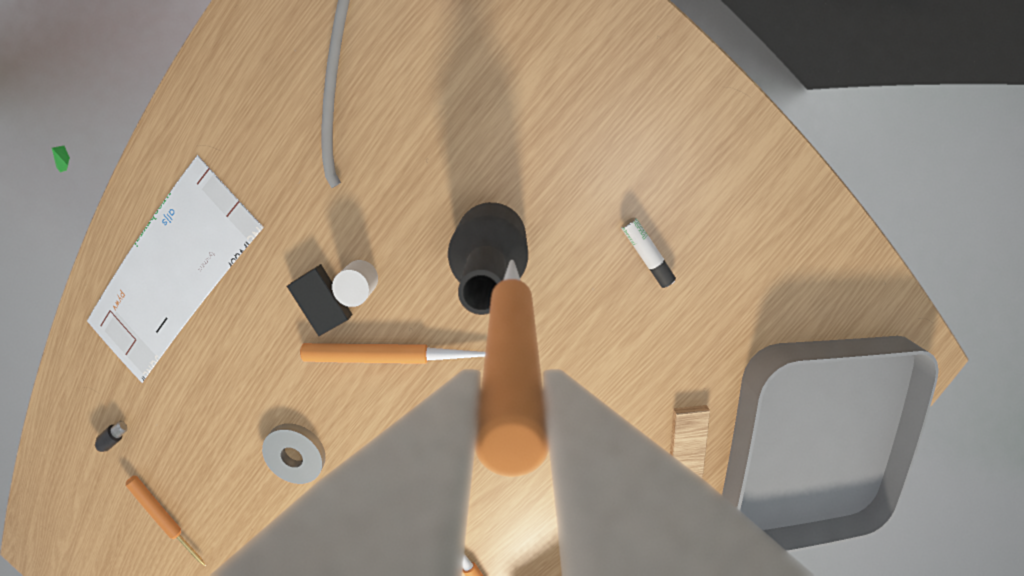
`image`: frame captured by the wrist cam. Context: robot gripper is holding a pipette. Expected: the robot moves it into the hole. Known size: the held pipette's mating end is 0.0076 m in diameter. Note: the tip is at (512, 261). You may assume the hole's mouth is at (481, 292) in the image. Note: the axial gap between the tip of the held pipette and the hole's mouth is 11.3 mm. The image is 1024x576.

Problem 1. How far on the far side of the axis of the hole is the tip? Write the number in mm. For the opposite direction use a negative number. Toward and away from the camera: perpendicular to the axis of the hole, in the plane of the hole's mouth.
-16
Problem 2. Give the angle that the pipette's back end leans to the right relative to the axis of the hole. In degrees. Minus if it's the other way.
0
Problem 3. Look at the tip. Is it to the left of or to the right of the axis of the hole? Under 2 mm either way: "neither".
Right
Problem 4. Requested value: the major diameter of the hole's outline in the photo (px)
37 px
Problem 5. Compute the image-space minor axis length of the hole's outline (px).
35 px
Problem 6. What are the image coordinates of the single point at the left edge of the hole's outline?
(462, 290)
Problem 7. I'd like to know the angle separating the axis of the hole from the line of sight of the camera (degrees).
17°
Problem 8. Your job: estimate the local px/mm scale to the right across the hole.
2.6
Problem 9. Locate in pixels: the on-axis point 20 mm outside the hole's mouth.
(478, 309)
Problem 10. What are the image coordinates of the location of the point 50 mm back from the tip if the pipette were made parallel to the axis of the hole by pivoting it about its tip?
(512, 305)
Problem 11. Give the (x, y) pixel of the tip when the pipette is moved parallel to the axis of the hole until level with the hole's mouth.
(512, 254)
